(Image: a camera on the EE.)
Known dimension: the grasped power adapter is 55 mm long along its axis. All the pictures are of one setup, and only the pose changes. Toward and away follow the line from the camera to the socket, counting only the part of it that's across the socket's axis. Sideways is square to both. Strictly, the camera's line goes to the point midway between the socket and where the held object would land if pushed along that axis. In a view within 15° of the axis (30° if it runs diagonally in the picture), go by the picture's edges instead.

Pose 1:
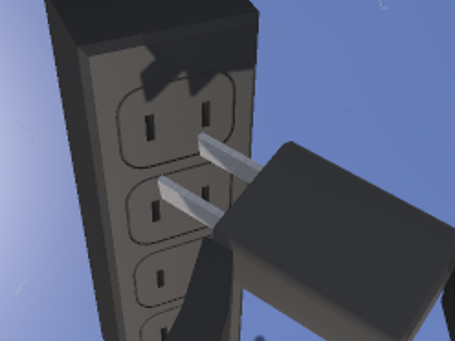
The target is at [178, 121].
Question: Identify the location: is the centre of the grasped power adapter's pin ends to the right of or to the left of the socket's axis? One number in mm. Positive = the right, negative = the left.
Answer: -4.5
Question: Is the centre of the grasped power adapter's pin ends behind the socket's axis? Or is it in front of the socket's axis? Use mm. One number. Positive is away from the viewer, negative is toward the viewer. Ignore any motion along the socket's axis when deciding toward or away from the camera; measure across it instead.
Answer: -2.0
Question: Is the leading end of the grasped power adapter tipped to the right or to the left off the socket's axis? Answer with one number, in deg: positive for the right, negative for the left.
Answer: -25
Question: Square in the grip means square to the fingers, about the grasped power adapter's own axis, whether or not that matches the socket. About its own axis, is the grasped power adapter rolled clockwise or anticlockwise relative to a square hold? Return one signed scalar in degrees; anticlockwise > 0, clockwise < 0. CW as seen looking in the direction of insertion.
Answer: 4
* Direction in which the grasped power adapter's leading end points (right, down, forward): [-0.82, -0.48, 0.32]
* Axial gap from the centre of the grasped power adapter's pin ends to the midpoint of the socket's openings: 13.4 mm

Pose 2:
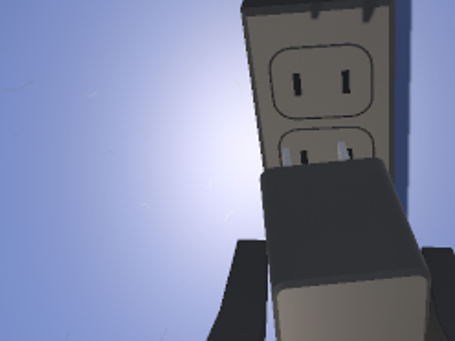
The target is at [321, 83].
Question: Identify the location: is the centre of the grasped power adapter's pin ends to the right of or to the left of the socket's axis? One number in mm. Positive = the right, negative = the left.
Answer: -0.6
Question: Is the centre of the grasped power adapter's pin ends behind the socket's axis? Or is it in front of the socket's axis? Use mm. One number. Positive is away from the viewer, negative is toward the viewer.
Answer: 2.2
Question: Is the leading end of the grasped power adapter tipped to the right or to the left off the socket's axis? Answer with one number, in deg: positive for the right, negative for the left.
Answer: -9
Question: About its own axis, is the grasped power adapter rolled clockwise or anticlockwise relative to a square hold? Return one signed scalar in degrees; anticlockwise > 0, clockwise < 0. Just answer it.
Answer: 7
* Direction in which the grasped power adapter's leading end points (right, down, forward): [-0.04, -0.55, 0.84]
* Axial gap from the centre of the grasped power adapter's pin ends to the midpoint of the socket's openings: 30.4 mm

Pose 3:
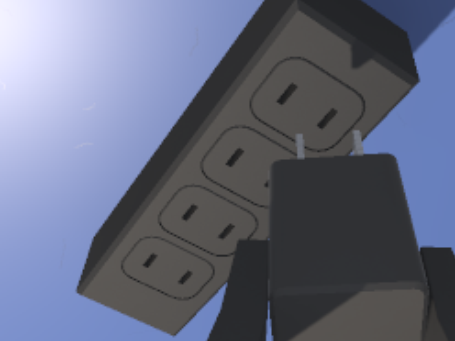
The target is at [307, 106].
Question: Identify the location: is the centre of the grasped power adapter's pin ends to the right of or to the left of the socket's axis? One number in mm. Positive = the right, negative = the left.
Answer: 4.6
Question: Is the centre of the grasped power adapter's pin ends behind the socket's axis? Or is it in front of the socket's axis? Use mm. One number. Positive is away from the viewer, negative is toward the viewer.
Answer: -3.7
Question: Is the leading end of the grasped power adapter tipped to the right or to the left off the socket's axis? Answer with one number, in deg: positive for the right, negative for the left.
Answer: -2
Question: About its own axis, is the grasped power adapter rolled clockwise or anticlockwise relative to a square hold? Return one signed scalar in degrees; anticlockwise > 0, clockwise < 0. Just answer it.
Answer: 7
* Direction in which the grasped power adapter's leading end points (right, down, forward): [0.02, -0.62, 0.78]
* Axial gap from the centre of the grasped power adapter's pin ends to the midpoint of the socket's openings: 21.8 mm

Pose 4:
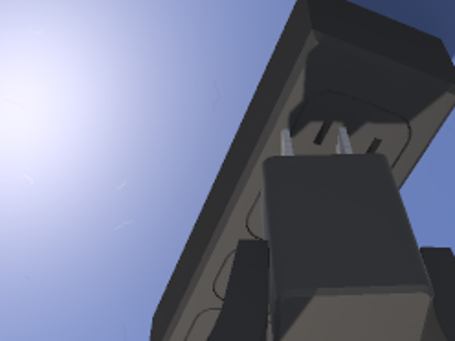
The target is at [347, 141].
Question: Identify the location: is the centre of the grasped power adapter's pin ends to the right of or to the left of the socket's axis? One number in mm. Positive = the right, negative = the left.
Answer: -7.7
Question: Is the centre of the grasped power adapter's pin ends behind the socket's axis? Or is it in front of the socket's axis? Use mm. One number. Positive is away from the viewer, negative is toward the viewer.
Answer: -4.1
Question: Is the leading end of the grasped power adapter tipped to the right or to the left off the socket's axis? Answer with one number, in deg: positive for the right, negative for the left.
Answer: -2
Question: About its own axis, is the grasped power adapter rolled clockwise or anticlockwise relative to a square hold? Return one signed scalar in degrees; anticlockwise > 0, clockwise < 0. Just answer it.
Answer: 1
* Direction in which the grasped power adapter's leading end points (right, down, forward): [-0.05, -0.64, 0.77]
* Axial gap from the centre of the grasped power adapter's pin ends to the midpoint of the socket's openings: 2.7 mm

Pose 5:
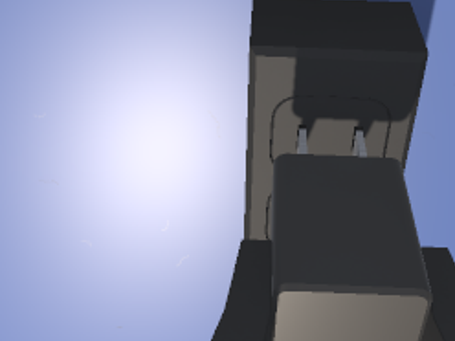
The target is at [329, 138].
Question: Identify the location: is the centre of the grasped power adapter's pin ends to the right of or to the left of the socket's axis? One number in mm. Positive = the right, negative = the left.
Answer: 0.0
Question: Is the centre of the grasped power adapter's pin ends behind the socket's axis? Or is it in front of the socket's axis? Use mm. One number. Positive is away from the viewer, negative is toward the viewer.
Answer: 0.0
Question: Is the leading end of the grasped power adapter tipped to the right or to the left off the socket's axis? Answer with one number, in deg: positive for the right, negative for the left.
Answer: 0
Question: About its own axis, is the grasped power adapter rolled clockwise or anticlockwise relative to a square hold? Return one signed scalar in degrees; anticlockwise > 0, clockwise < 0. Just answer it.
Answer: 0
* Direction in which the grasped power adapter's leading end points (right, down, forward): [0.03, -0.63, 0.78]
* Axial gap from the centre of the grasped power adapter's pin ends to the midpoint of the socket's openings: 1.2 mm

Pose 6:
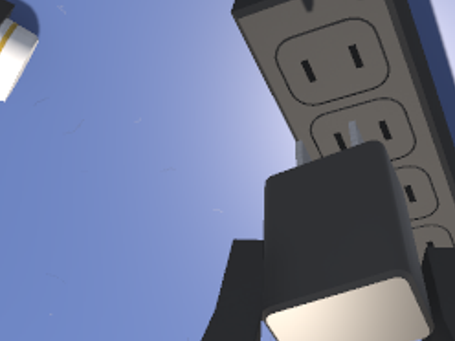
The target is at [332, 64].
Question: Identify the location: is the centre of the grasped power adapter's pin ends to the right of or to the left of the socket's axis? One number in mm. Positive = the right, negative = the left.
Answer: 1.1
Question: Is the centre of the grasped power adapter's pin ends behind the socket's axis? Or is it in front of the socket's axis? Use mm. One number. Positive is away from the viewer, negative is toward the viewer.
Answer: 2.3
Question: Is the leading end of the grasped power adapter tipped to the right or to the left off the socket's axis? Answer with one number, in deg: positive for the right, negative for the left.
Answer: -6
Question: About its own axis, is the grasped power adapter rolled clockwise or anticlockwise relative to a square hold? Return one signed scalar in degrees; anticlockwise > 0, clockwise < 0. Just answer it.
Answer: 27
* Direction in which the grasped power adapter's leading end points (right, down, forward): [0.03, -0.63, 0.78]
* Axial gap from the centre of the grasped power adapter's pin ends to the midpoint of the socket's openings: 28.5 mm

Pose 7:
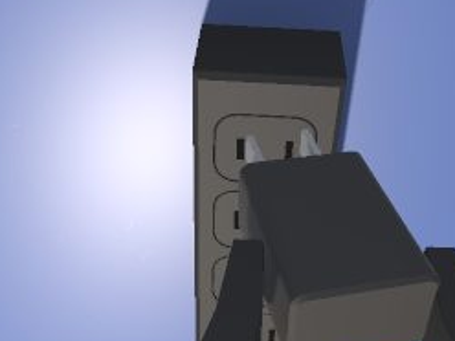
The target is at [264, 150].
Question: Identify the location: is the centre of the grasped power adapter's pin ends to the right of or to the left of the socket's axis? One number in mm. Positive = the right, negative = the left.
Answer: 2.8
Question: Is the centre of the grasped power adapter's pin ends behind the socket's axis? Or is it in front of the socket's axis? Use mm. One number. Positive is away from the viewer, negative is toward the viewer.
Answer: -15.4
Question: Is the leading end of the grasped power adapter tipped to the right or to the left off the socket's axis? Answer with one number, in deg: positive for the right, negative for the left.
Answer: -15
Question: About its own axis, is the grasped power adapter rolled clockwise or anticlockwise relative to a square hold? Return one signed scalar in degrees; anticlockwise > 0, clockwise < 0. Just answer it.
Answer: 0
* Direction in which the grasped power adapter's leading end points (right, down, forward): [-0.24, -0.61, 0.75]
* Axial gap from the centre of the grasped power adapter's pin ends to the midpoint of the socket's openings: 19.6 mm

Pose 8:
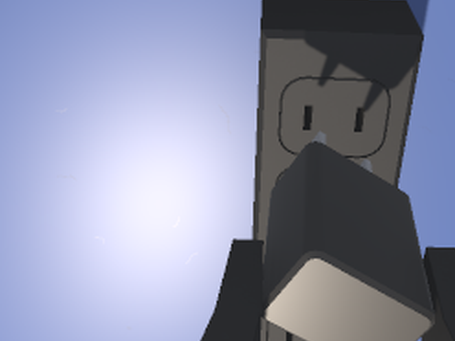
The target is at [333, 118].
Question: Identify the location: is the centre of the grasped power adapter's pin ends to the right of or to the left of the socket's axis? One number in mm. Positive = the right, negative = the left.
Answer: -0.5
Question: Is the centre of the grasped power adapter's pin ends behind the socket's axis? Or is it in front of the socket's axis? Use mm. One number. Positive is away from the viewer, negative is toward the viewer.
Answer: 2.2
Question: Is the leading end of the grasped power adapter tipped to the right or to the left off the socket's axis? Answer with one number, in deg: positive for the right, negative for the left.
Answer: 3
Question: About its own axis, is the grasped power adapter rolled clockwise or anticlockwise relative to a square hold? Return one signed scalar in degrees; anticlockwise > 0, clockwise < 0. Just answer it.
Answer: -30
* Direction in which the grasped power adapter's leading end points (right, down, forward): [0.07, -0.55, 0.83]
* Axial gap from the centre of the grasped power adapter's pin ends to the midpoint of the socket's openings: 14.6 mm
